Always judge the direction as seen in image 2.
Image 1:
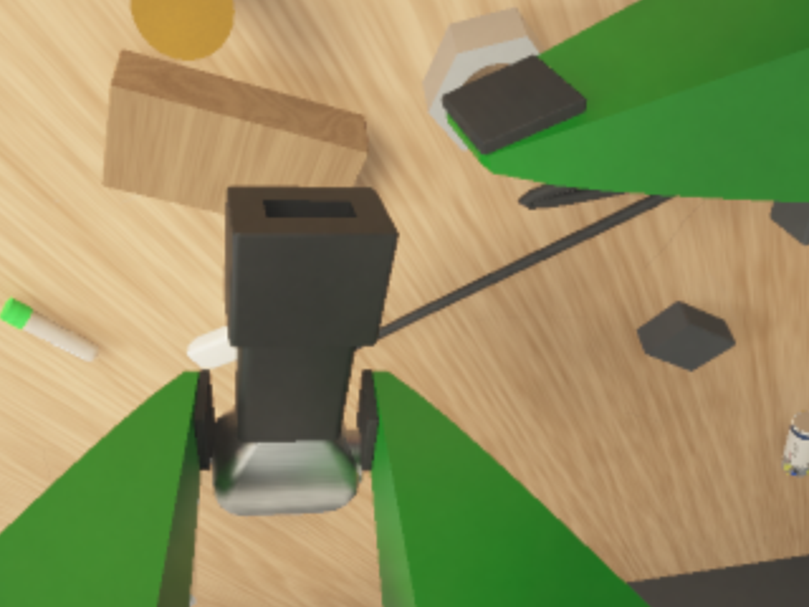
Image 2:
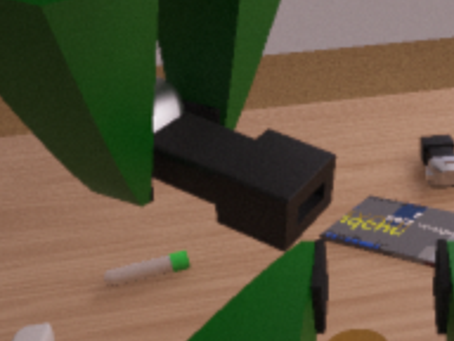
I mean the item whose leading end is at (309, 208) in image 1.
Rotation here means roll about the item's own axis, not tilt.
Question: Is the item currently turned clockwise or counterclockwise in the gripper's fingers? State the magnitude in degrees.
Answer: Counterclockwise, 7 degrees
